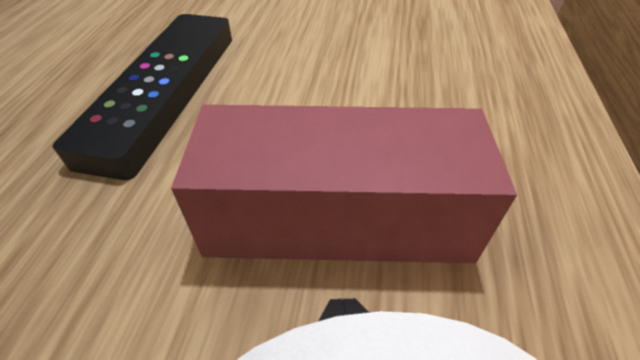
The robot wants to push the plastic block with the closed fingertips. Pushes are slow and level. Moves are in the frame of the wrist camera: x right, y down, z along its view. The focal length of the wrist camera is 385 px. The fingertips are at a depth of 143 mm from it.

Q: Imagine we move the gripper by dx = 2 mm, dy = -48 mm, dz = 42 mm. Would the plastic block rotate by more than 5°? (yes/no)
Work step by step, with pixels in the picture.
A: The push goes from (342, 304) to (340, 177).
In the picture, it goes mostly up.
The center of mass is at (339, 184). Projected to the push's height, it's at (340, 165).
The push's line passes through the center of mass.
Pushing up, through the center of mass, slides it with almost no turn.
Answer: no

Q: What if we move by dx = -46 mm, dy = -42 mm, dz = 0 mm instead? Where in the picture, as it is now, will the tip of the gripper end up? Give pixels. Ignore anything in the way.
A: (218, 190)

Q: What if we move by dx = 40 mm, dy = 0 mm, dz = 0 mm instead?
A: (449, 304)

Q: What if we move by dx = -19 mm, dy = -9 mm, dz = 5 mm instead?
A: (291, 277)

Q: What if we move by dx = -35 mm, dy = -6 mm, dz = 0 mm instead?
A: (248, 288)

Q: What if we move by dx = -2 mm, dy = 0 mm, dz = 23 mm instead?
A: (334, 287)

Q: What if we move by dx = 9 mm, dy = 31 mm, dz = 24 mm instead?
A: (358, 357)
